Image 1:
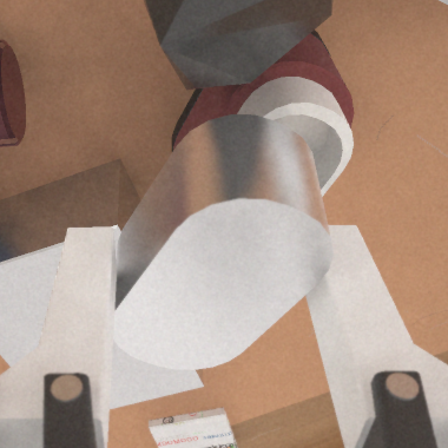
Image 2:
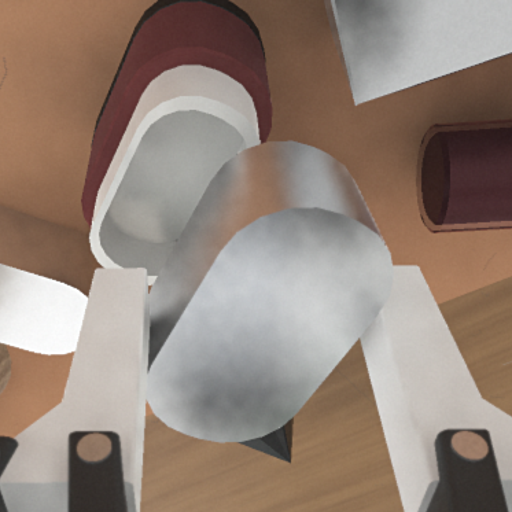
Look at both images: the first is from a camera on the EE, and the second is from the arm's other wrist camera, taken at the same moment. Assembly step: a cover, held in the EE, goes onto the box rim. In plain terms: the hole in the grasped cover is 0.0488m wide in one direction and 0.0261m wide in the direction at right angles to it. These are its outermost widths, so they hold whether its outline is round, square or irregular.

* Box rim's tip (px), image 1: x=267, y=192
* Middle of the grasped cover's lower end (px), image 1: x=209, y=213
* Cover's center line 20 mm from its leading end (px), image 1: x=212, y=284
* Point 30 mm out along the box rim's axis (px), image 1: x=290, y=278
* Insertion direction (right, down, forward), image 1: [-0.01, -0.68, 0.73]
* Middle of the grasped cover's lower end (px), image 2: x=247, y=263
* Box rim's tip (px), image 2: x=170, y=201
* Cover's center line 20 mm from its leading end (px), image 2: x=259, y=327
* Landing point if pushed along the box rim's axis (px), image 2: x=243, y=219
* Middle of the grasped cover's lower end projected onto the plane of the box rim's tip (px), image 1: x=204, y=177
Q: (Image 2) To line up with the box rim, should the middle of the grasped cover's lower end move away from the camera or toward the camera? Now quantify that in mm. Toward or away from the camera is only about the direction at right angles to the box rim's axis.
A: Toward, 5.1 mm
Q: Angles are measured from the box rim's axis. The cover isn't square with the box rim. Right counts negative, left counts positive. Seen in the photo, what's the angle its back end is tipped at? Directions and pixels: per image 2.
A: -3°
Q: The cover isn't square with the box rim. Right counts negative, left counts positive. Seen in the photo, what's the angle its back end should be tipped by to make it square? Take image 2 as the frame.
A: 3°
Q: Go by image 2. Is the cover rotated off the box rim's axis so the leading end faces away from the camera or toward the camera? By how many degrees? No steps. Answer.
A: Away, 6 deg
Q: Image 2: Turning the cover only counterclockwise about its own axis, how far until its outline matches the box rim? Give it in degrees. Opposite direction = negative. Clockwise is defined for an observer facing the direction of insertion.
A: +1
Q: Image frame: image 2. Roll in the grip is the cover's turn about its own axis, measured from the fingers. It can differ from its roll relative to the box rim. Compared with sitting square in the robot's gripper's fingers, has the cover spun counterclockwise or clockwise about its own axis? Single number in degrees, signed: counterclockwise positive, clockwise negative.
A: -27
